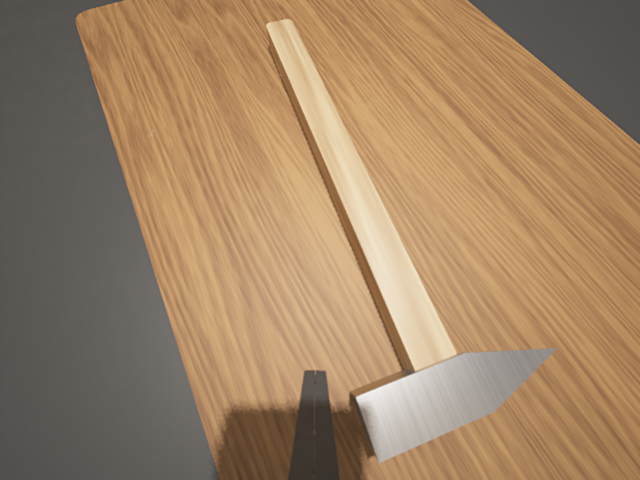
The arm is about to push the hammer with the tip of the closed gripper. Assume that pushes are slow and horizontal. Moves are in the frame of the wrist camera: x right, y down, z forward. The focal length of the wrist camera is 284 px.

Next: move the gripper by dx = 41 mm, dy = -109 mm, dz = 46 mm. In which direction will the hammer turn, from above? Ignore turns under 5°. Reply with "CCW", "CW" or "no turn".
CW

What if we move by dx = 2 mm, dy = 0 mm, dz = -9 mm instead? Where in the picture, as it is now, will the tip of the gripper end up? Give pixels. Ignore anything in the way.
(319, 392)

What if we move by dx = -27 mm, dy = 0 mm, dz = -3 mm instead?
(246, 384)
